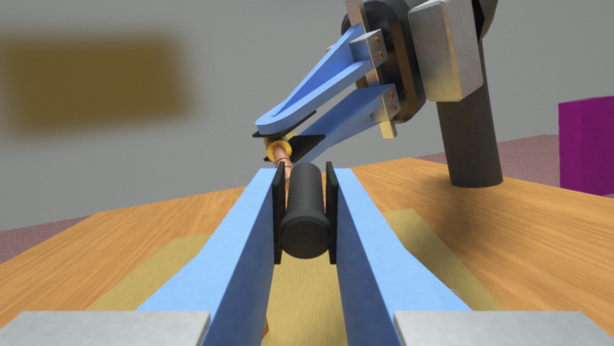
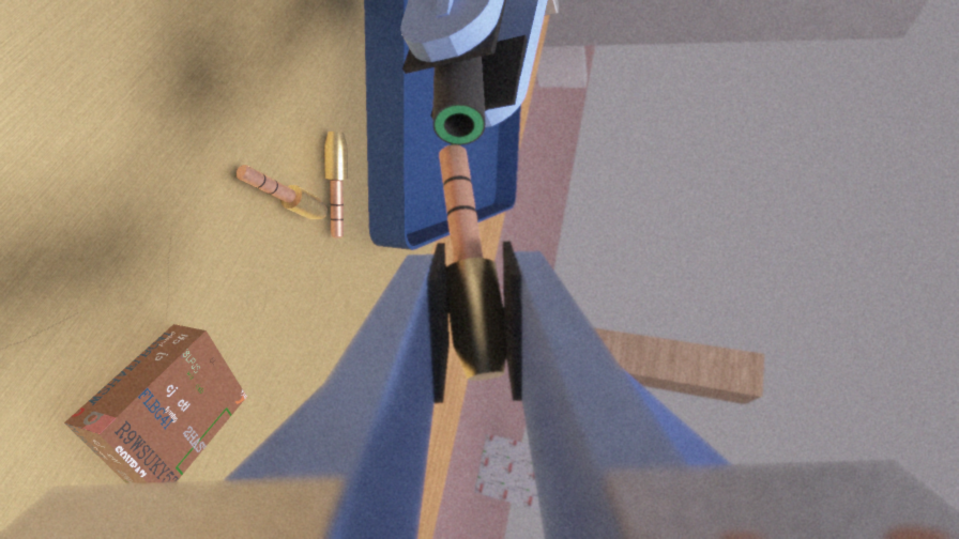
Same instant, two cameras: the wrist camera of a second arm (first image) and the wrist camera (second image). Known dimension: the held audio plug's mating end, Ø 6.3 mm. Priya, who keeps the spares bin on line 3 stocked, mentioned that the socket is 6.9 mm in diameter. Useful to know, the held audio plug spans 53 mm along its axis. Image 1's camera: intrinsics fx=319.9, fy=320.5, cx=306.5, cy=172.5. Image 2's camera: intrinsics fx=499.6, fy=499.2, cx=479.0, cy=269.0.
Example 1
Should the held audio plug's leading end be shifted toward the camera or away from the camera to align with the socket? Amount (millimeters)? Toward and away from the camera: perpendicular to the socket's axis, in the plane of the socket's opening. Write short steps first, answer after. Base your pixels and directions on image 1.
Image 1: tip at [291, 185], socket at [305, 176]
Image 2: tip at [452, 150], socket at [459, 125]
Let g be the gap along the axis, d the offset away from image 1's camera, and s the offset to the right in image 1
s ≈ -5.3 mm
In image 1 it looks -3.3 mm out along the axis: 0.47 g - 0.88 d - 0.04 s = -3.3
In image 2 it looks 5.6 mm out along the axis: 0.65 g + 0.33 d - 0.68 s = 5.6
Solving: g = 0.8 mm, d = 4.4 mm
Final answer: toward, 4.4 mm

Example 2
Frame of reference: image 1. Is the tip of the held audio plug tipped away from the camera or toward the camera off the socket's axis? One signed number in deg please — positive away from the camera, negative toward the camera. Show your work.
Tip at [291, 185]
30 mm back along its center line: [279, 151]
If it were straight, that would be at [293, 153]
The difference has a component of 1.1 px toward the camera
At about 2.01 px/mm, that's 1.1 / 2.01 = 0.5 mm
Its tail end leans asin(0.5 / 30) = 1° that way, so its tip points away from the camera
Final answer: 1

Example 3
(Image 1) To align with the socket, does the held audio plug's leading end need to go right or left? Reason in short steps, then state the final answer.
Tip at [291, 185], socket at [305, 176]
Gap along the axis ≈ 0.8 mm
Pushed straight in, it lands at [290, 186]
Its miss has a component of 14.3 px left
Scale that way ≈ 2.7 px/mm
Offset = 14.3 / 2.7 = 5.3 mm
Final answer: right

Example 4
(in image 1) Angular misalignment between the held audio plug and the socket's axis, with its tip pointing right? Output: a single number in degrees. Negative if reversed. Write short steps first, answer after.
Tip at [291, 185]
30 mm back along its center line: [279, 151]
If it were straight, that would be at [293, 153]
The difference has a component of 14.6 px left
At about 2.19 px/mm, that's 14.6 / 2.19 = 6.7 mm
Its tail end leans asin(6.7 / 30) = 13° that way, so its tip points right
Final answer: 13
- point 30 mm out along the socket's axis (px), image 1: [305, 145]
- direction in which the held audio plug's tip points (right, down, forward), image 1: [0.22, 0.48, -0.85]
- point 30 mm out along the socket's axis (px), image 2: [461, 232]
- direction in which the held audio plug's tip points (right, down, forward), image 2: [-0.14, -0.92, 0.36]
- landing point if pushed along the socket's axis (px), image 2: [452, 147]
